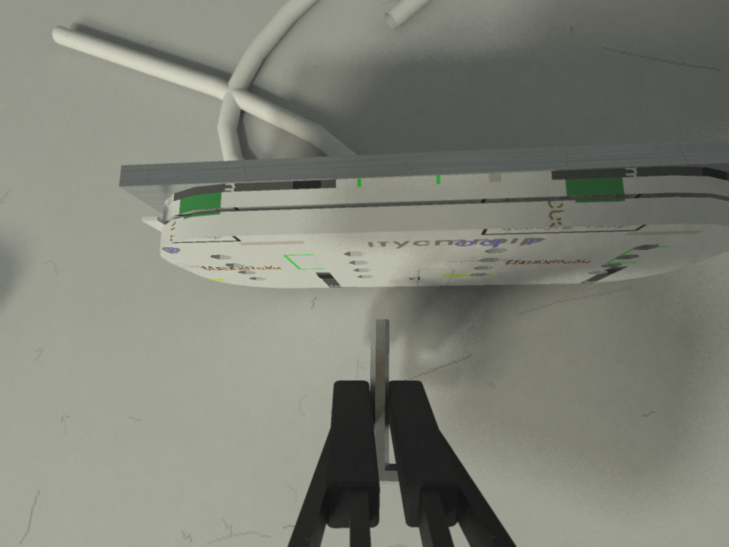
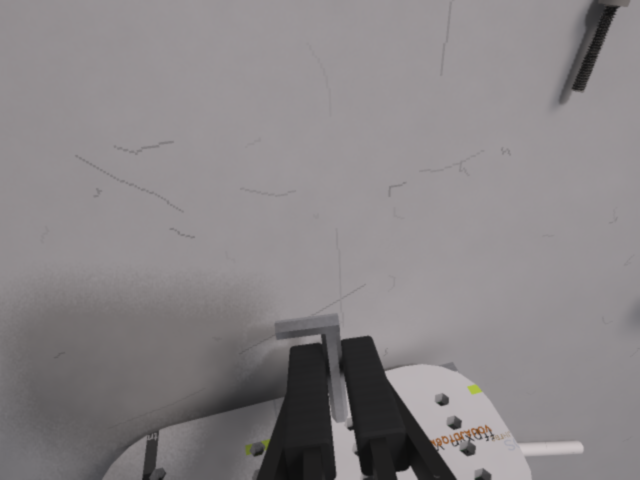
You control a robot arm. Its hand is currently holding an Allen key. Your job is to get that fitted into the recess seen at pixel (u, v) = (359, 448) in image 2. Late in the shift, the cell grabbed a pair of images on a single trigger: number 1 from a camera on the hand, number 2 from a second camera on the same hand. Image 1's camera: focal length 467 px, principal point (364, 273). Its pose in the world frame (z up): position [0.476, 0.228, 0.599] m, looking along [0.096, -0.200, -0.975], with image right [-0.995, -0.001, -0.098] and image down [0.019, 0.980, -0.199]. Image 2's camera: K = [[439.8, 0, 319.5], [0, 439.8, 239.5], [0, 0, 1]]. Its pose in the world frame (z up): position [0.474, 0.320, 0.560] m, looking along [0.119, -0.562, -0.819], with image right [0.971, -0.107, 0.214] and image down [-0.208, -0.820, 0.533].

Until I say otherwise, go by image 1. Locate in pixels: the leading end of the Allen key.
(380, 319)
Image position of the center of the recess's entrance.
(362, 270)
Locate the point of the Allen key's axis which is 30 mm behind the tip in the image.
(379, 455)
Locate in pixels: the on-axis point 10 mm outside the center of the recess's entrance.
(362, 313)
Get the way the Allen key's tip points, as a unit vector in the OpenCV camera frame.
[0.01, -0.98, 0.19]
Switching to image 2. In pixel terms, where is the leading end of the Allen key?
(340, 416)
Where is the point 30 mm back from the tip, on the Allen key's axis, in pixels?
(330, 335)
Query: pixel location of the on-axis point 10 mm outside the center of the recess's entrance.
(357, 427)
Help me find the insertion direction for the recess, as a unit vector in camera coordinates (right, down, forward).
[0.11, 0.82, 0.56]
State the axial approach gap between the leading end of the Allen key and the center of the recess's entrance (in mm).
11.0 mm
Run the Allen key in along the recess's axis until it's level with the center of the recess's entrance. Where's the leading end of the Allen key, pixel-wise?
(343, 440)
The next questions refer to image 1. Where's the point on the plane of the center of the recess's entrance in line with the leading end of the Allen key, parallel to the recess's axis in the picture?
(379, 273)
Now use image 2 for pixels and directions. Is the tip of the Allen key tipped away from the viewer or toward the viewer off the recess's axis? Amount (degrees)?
Toward, 1°
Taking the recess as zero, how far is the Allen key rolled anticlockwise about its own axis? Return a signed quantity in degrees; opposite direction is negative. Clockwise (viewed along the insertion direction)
-8
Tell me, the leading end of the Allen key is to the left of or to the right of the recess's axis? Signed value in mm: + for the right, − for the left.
-4.2
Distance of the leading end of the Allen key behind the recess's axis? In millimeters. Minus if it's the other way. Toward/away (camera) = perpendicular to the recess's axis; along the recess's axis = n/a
2.9
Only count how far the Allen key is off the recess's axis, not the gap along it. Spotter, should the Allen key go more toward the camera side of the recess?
Yes
